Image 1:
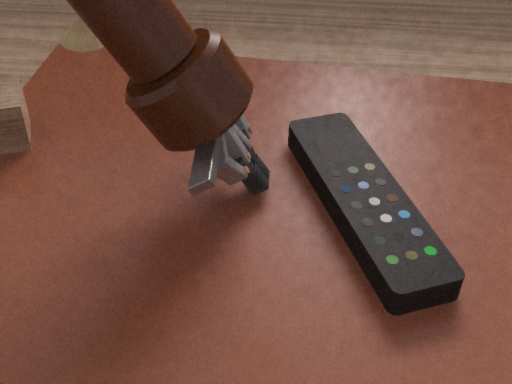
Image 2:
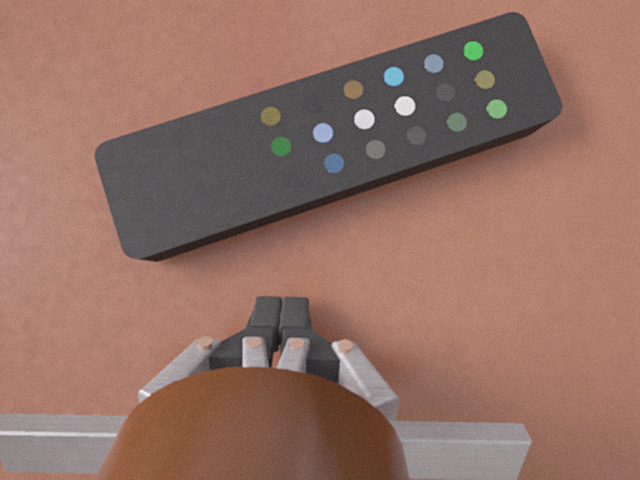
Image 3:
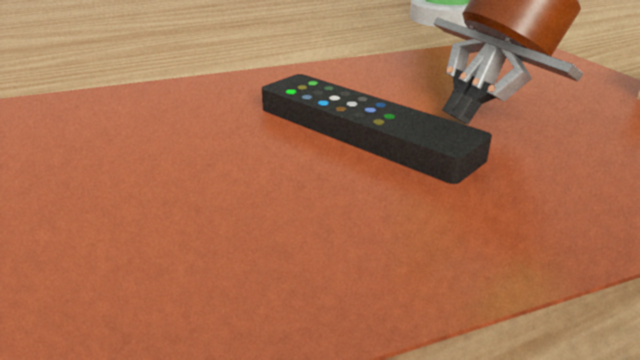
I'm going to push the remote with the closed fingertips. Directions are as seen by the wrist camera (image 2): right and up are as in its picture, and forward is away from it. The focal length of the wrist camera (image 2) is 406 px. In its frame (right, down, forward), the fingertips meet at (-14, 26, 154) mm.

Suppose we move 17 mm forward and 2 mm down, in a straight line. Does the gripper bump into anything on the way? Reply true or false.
true
